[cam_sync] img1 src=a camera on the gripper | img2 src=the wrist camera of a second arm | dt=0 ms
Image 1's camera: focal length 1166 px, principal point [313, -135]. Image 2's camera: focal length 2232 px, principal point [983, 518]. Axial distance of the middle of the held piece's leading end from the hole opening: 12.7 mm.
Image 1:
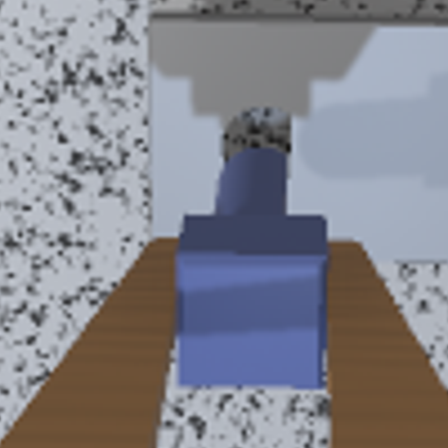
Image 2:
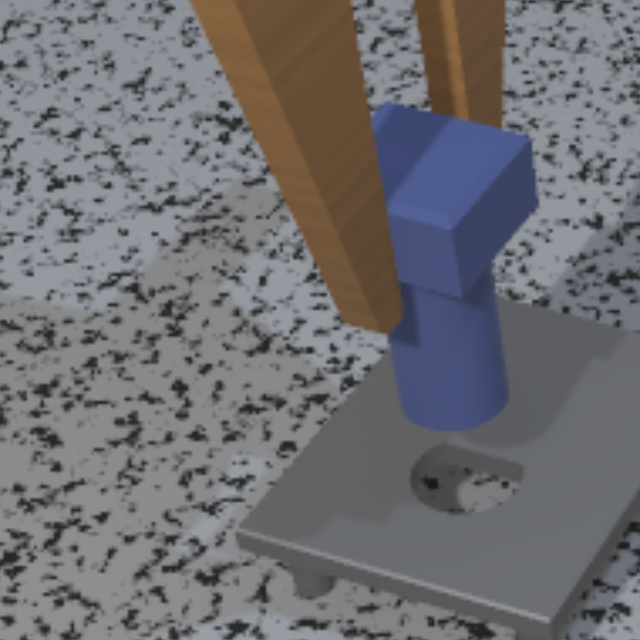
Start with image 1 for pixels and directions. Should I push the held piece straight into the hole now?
Yes. It's lined up and straight, so slide it straight in.
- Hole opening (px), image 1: [264, 146]
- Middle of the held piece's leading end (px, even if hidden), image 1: [261, 185]
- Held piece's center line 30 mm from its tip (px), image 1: [253, 302]
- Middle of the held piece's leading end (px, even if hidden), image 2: [454, 397]
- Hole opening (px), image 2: [467, 474]
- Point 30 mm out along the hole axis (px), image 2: [436, 285]
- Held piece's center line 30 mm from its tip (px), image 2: [422, 194]
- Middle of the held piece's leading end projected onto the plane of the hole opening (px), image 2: [467, 474]
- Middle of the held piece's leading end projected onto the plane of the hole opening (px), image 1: [264, 147]
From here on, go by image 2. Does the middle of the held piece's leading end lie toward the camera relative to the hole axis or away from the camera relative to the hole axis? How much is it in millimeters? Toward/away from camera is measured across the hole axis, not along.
0.0 mm
